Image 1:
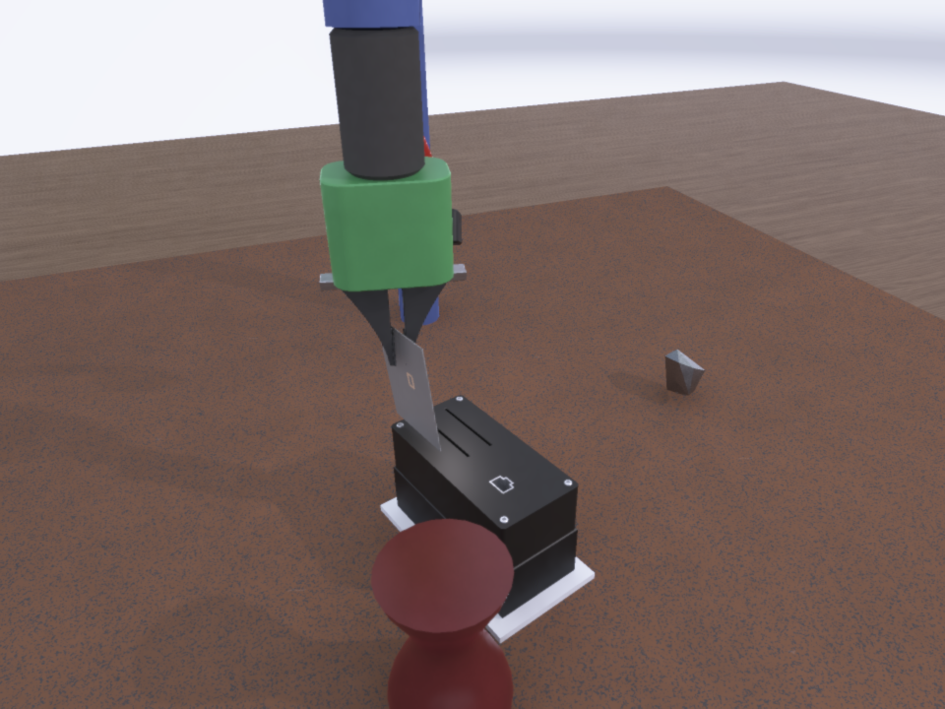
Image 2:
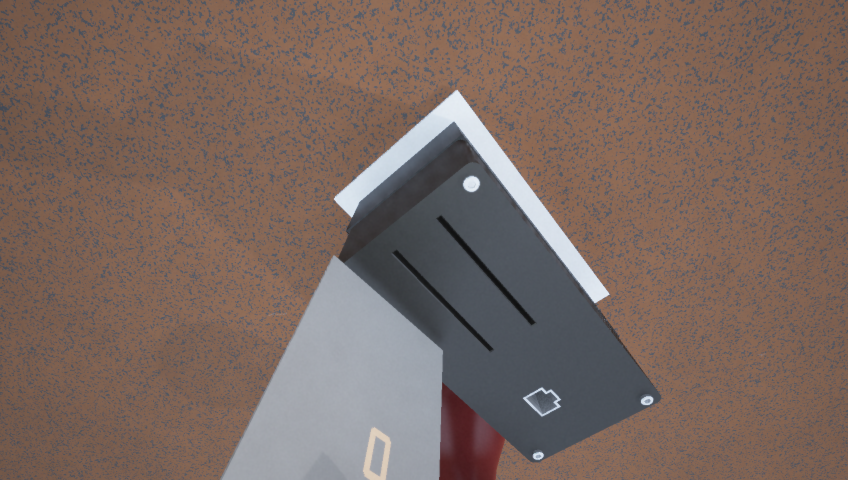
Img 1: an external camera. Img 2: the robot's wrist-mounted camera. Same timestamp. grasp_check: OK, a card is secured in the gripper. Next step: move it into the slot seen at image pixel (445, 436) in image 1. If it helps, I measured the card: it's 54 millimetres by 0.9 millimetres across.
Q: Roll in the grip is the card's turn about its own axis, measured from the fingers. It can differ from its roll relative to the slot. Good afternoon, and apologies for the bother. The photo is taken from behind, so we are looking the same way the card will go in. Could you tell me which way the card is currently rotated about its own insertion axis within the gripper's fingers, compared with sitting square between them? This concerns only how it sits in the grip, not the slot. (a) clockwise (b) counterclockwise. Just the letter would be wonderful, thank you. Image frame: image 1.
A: b

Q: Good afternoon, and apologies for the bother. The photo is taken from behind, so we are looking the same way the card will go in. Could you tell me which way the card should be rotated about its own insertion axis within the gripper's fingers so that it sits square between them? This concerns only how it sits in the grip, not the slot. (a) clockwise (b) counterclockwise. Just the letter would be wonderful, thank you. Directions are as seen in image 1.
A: a

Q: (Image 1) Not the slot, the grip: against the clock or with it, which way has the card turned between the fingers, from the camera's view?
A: against

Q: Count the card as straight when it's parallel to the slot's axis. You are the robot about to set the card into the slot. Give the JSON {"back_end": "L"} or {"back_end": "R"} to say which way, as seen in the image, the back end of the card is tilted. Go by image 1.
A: {"back_end": "L"}

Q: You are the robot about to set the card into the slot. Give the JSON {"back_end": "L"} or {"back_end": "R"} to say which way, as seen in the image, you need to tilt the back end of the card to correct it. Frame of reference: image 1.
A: {"back_end": "R"}

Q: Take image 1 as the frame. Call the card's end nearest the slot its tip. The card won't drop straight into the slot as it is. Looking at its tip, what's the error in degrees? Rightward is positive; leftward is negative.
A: +4.9°

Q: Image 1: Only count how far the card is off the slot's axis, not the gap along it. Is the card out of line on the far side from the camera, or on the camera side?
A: On the far side from the camera, 4.3 mm.

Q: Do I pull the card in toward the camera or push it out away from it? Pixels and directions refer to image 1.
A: Pull it in toward the camera, 4.3 mm.

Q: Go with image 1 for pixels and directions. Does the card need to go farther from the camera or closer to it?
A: Closer to the camera, by 4.3 mm.

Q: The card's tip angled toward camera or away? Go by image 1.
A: away

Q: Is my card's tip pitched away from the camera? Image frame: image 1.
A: Yes.

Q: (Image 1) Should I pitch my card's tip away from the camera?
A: No.

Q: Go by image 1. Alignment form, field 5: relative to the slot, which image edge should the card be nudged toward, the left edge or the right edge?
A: Right edge

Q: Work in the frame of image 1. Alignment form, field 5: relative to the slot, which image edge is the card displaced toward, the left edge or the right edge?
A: Left edge
